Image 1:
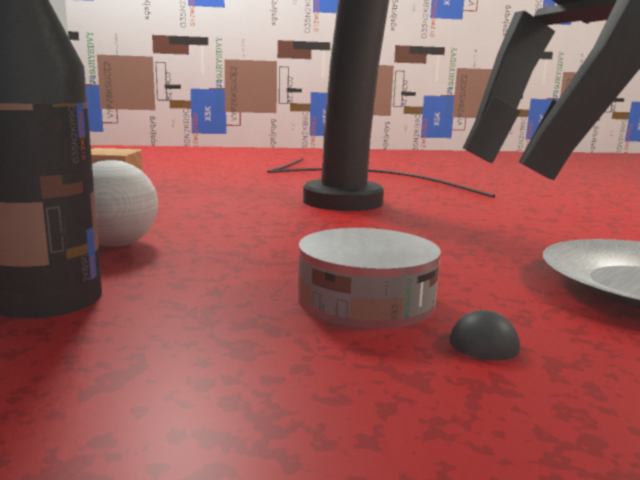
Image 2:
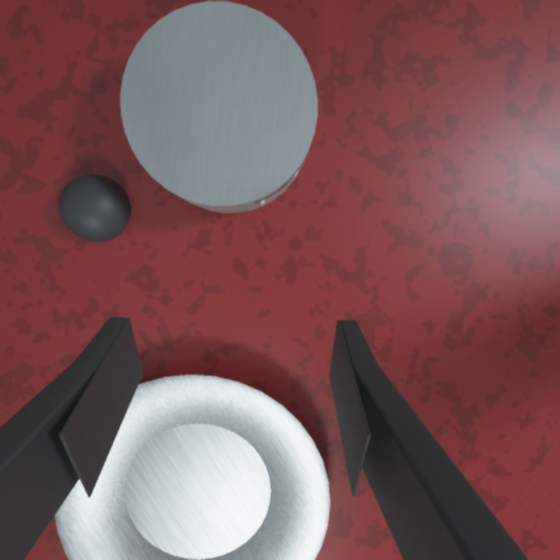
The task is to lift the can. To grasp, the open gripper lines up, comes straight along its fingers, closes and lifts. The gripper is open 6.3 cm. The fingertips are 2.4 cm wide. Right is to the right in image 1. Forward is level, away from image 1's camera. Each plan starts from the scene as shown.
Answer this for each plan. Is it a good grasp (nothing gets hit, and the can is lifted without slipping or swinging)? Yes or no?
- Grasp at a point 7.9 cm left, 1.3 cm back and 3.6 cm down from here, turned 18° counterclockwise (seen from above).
No
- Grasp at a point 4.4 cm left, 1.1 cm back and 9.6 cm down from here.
No
